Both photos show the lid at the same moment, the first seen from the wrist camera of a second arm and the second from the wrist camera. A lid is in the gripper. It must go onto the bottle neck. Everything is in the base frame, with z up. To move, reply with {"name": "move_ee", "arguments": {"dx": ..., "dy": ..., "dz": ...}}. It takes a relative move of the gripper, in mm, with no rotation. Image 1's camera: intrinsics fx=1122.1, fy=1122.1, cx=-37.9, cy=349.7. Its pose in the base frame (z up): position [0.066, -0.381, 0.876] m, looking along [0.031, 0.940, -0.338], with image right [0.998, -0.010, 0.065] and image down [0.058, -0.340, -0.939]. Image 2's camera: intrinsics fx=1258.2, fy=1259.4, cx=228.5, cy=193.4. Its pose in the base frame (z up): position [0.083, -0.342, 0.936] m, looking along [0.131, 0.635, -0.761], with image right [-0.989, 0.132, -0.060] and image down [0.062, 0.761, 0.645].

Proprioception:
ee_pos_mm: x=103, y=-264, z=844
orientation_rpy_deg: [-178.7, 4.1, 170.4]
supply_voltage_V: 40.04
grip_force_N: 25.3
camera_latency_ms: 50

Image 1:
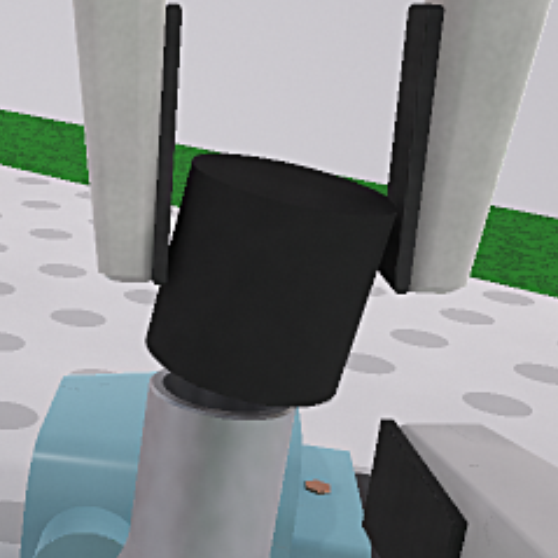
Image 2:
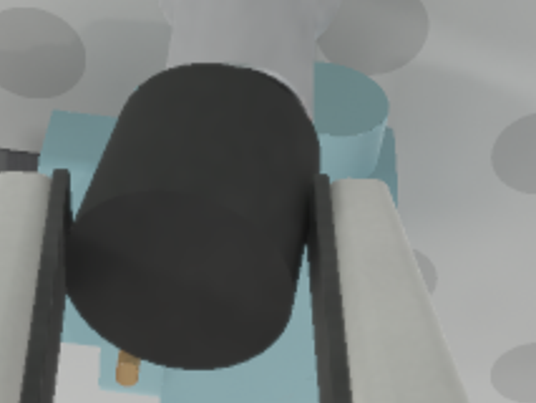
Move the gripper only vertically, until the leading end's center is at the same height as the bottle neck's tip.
{"name": "move_ee", "arguments": {"dx": 0, "dy": 0, "dz": -3}}
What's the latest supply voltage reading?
40.04 V
